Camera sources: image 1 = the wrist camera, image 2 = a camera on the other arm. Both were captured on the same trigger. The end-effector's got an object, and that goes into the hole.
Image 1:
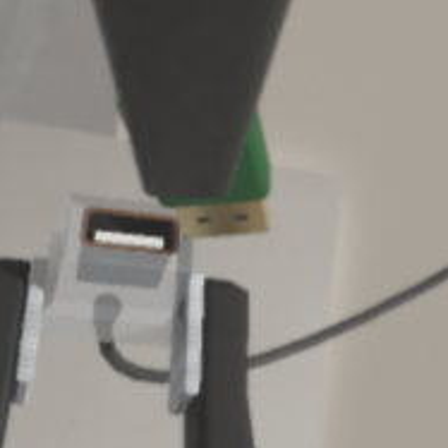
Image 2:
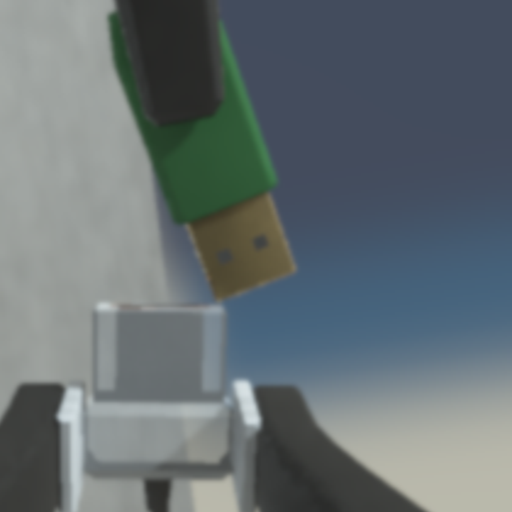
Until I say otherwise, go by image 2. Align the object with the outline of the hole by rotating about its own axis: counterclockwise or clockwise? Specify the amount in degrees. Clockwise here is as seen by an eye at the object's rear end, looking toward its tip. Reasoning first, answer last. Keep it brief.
Across its tip, its midline runs from (215, 300) to (294, 269)
Matched to the hole, that would run from (215, 300) to (294, 269)
So it's rolled about 0°
Final answer: 0°

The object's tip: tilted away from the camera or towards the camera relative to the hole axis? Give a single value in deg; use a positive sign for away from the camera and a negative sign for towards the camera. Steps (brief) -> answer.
If it were straight, the object would be seen about 87° from end-on
It's seen about 81° from end-on
Its rear end leans 87 - 81 = 6° towards the camera, so its tip points away from the camera
Final answer: 6

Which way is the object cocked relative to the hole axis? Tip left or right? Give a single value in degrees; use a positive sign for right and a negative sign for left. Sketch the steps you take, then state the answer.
Tip at (254, 285)
20 mm back along its center line: (205, 150)
If it were straight, that would be at (258, 140)
The difference has a component of 53.4 px left
At about 7.22 px/mm, that's 53.4 / 7.22 = 7.4 mm
Its rear end leans asin(7.4 / 20) = 22° that way, so its tip points right
Final answer: 22

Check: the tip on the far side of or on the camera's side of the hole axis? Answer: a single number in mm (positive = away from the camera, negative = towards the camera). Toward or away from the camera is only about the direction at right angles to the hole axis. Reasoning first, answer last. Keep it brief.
Image 2: tip at (254, 285), hole at (159, 306)
Image 1: tip at (228, 222), hole at (131, 230)
Let g be the gap along the axis, d the offset away from image 2's camera, and s the offset to the right in image 2
s ≈ 13.5 mm
In image 2 it looks 3.1 mm out along the axis: 1.0 g + 0.07 d = 3.1
In image 1 it looks 5.0 mm out along the axis: 0.53 g + 0.84 d + 0.13 s = 5.0
Solving: g = 3.0 mm, d = 2.0 mm
Final answer: 2.0

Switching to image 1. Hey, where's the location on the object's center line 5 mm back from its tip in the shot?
(222, 206)

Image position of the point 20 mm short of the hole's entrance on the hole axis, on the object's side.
(155, 151)

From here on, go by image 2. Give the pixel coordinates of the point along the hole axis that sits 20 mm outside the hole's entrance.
(161, 162)

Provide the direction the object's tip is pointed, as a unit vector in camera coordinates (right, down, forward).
[0.37, 0.90, 0.24]

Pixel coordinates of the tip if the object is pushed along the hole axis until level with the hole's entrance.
(254, 306)

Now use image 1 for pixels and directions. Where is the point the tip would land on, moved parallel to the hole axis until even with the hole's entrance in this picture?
(223, 233)

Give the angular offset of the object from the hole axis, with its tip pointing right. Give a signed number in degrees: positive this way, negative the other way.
20
